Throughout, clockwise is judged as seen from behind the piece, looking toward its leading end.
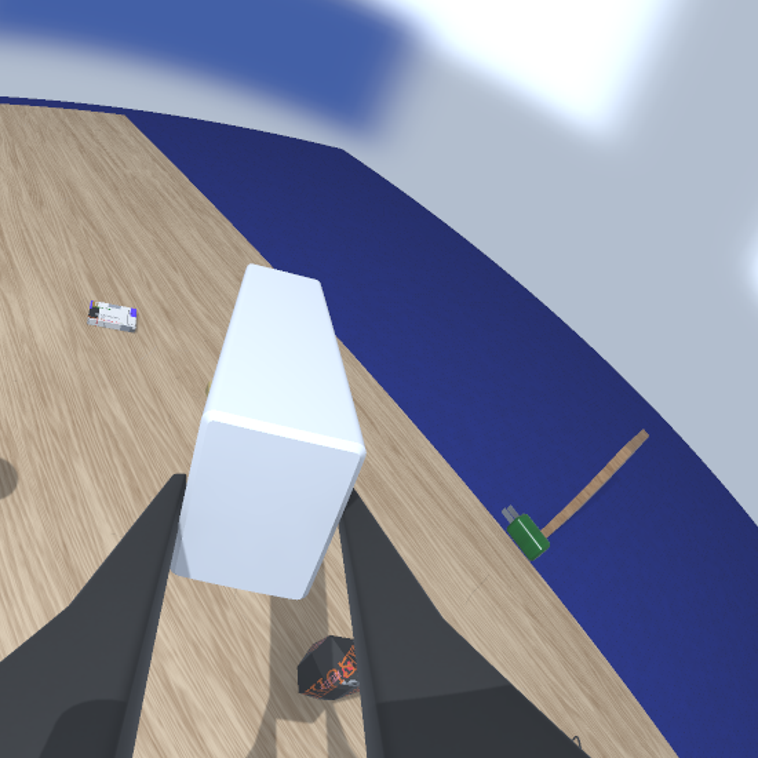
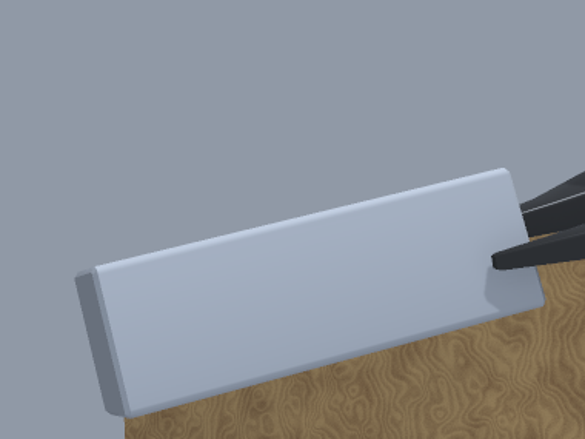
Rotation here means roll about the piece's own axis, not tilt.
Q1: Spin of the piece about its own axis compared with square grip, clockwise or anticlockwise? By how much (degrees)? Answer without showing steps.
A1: 12 deg clockwise

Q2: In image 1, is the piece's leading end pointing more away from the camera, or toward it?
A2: away
